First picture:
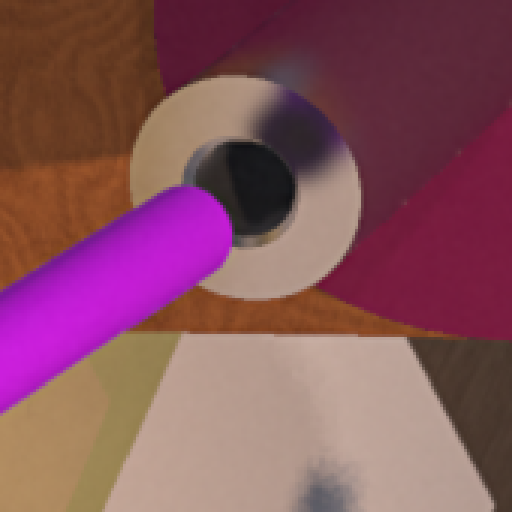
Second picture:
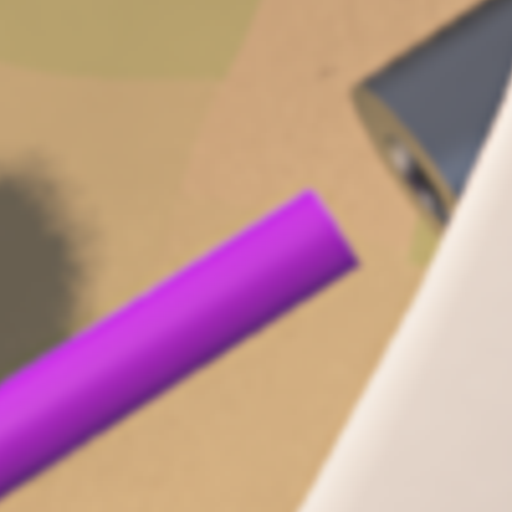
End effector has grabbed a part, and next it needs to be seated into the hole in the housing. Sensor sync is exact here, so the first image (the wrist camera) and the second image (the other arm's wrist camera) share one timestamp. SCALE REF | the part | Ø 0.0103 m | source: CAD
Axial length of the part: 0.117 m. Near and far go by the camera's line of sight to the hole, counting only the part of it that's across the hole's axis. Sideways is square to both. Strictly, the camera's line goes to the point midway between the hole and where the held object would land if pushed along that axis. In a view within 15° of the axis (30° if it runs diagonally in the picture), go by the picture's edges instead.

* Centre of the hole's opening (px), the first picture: (238, 192)
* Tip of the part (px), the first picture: (186, 232)
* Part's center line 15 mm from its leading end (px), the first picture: (92, 292)
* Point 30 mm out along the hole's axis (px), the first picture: (72, 333)
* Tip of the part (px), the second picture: (335, 227)
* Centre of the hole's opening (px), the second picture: (418, 180)
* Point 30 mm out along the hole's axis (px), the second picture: (186, 339)
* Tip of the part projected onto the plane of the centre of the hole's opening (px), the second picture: (413, 173)
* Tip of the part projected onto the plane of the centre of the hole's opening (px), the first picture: (241, 186)

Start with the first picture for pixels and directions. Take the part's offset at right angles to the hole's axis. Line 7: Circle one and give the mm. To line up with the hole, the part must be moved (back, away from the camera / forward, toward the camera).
Back, away from the camera, 0.8 mm

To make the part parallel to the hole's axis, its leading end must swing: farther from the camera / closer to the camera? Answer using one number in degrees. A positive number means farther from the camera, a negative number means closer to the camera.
0.3

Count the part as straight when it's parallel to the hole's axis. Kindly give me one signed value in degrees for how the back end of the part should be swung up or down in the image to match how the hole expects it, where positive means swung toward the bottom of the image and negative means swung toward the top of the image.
+5.7°

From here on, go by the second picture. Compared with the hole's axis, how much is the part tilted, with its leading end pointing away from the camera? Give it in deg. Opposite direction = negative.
-5.4
